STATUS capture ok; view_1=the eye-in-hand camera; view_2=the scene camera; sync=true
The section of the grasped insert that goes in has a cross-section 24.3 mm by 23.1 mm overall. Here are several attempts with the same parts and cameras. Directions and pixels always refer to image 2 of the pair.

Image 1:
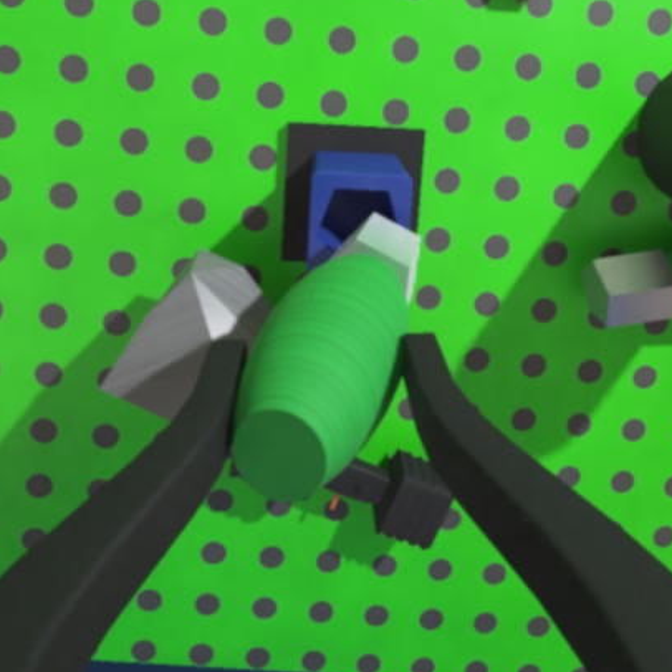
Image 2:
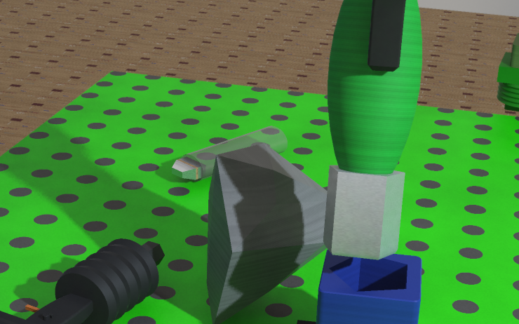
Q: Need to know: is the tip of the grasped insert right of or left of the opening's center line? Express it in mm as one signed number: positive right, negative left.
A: -4.9
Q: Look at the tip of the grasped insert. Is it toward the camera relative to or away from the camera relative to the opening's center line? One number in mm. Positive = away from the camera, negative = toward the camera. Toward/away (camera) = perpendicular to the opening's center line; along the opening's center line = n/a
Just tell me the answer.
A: -6.3
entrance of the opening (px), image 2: [371, 272]

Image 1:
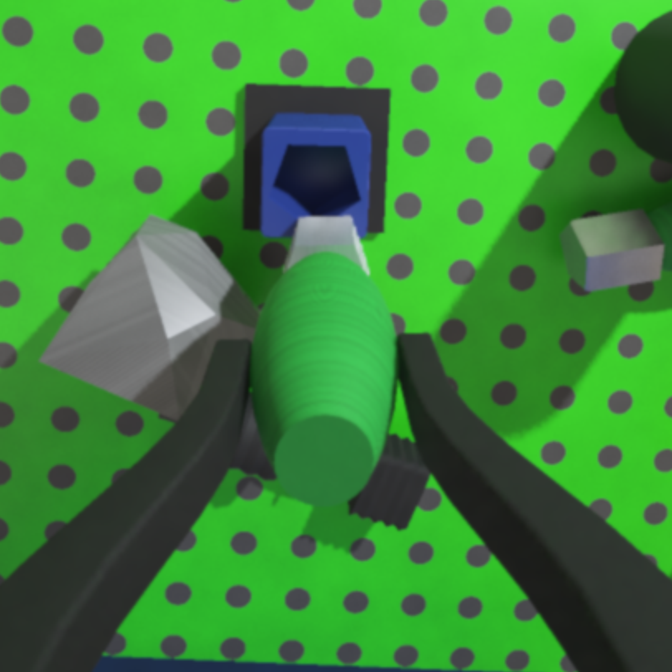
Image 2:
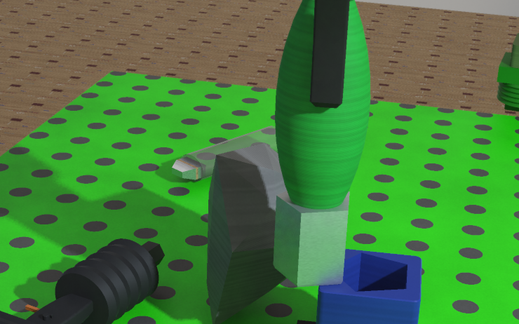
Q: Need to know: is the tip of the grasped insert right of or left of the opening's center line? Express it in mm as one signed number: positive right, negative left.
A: -19.7
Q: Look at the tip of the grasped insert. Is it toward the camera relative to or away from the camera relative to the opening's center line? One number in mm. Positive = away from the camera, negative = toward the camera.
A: -2.6
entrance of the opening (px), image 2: [371, 272]
